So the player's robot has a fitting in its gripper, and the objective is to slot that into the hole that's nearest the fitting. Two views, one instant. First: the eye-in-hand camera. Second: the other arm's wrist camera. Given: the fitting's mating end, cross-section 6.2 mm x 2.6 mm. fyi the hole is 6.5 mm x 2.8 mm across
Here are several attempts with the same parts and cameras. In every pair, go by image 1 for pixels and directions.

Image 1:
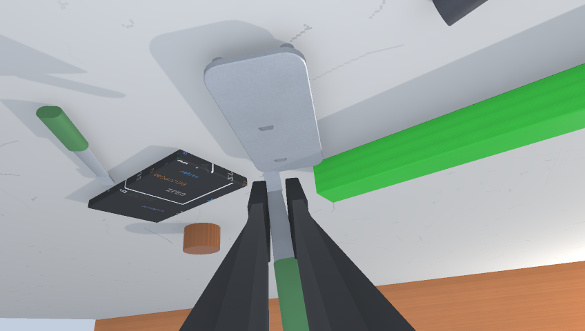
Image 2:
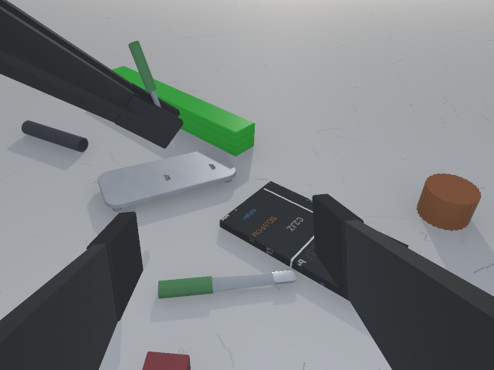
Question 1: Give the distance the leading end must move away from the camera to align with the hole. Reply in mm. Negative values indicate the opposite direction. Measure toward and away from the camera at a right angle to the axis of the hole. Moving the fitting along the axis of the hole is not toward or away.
-6.2

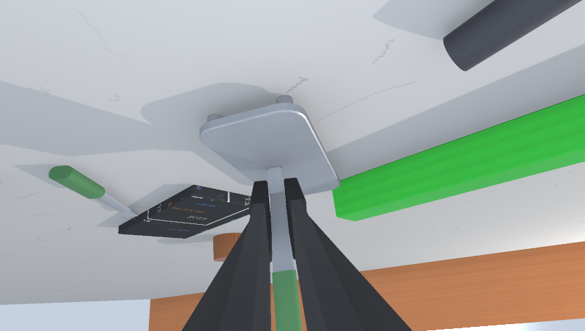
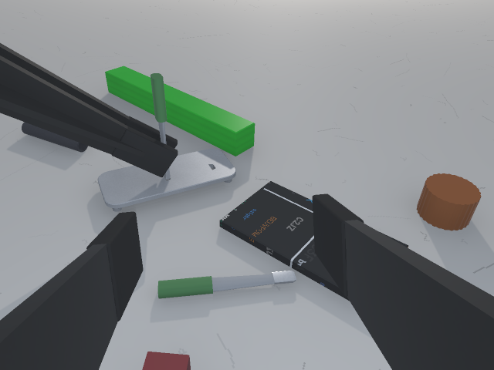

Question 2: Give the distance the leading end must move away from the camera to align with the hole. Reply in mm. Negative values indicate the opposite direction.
0.0

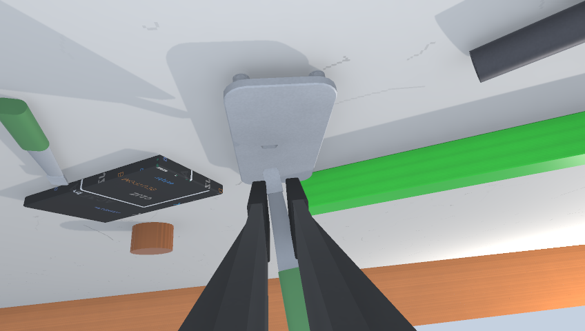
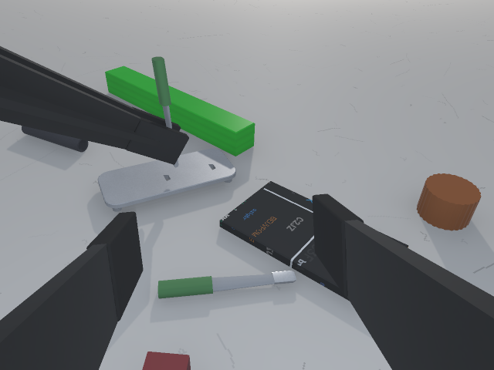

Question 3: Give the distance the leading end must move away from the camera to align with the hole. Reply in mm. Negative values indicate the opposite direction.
-5.6

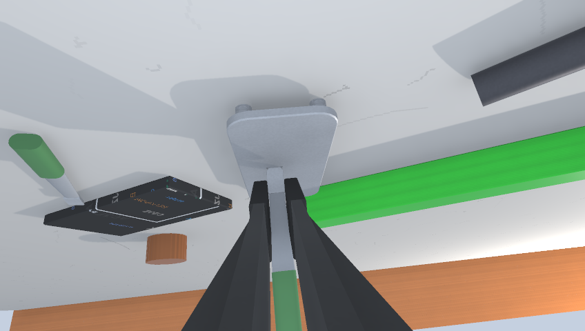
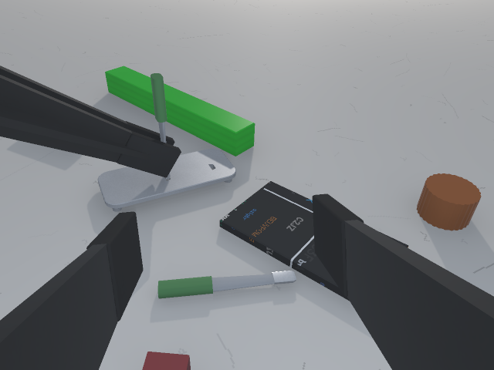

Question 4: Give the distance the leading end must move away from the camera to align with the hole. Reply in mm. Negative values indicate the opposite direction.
0.0

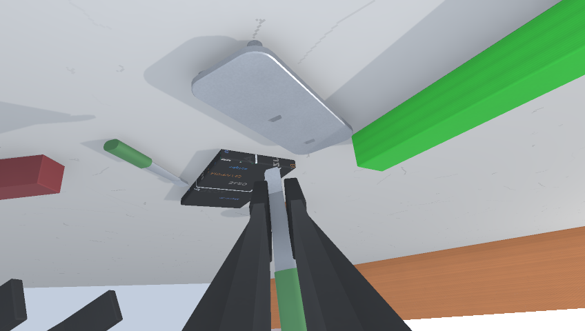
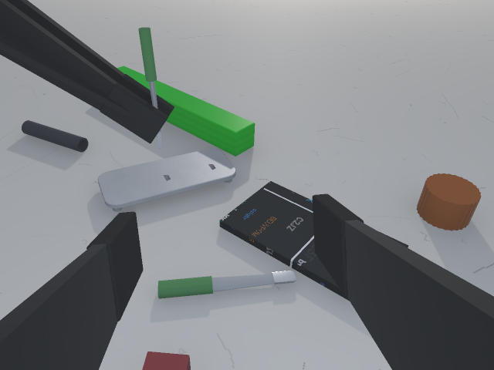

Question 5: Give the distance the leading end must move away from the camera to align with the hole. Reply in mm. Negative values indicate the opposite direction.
0.7

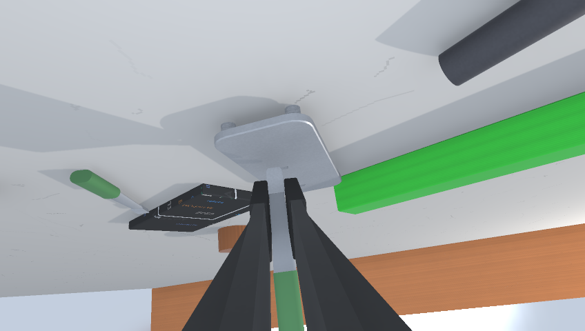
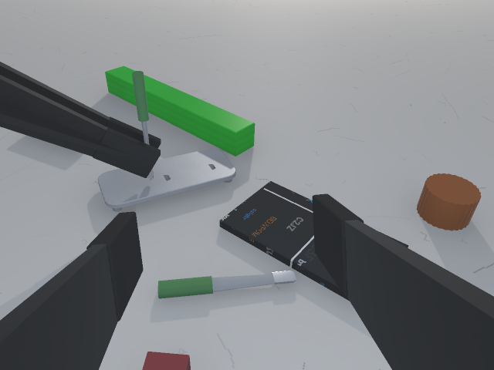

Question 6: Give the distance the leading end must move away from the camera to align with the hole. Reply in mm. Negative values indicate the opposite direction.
8.7
